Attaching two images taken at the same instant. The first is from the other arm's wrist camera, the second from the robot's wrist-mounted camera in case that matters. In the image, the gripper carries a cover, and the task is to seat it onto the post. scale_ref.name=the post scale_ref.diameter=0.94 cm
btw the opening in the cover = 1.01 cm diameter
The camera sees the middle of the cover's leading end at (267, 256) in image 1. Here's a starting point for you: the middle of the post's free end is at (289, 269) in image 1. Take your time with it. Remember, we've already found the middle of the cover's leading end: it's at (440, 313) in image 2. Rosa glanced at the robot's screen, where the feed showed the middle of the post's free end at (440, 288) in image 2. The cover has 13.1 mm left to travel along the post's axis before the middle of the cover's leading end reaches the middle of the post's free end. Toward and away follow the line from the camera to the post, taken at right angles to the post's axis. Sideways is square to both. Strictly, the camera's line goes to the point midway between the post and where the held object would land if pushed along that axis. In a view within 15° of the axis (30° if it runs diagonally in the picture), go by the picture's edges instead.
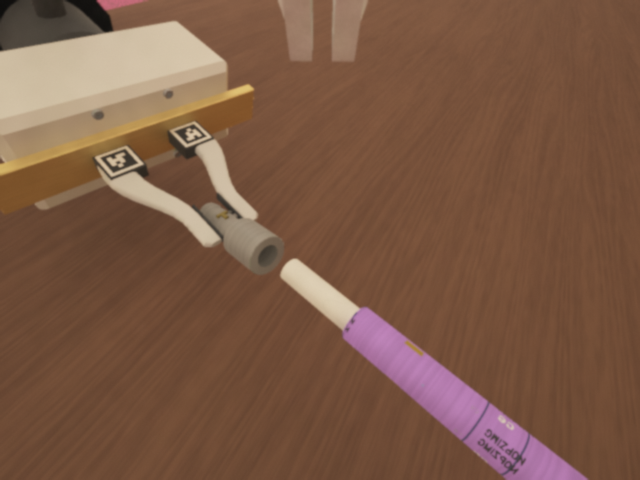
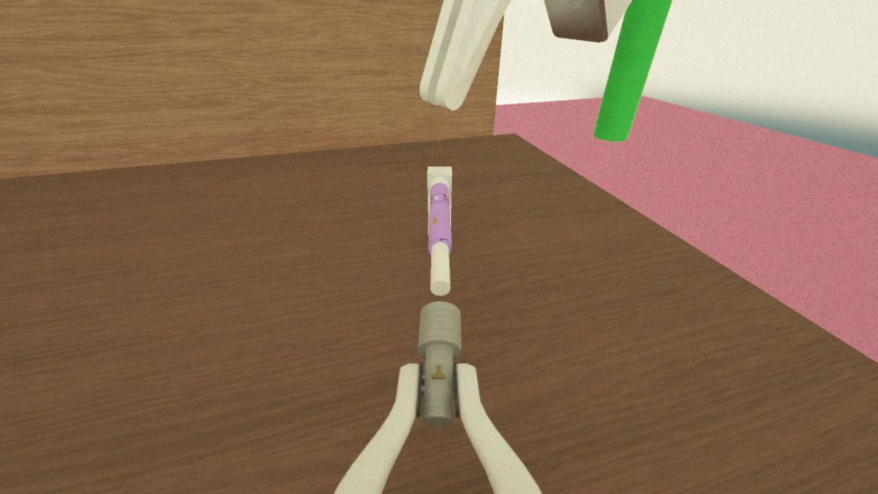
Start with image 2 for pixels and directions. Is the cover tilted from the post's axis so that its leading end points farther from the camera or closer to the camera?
Closer
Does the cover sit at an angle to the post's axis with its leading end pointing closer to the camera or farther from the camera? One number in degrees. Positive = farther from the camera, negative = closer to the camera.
-9
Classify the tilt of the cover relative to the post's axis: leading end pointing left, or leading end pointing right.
Right
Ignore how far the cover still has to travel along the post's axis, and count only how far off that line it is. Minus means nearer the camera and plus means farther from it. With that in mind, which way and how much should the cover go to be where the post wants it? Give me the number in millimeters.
-3.3 mm
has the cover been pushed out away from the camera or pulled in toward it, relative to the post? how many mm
pushed out away from the camera, 3.3 mm
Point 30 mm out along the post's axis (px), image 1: (241, 229)
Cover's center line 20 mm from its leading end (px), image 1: (240, 235)
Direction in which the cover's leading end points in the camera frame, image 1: [0.70, 0.43, -0.57]
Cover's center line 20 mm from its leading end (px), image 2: (439, 354)
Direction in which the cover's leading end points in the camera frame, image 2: [0.03, -0.69, 0.72]
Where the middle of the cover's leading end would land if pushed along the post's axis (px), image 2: (440, 293)
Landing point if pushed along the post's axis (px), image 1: (289, 274)
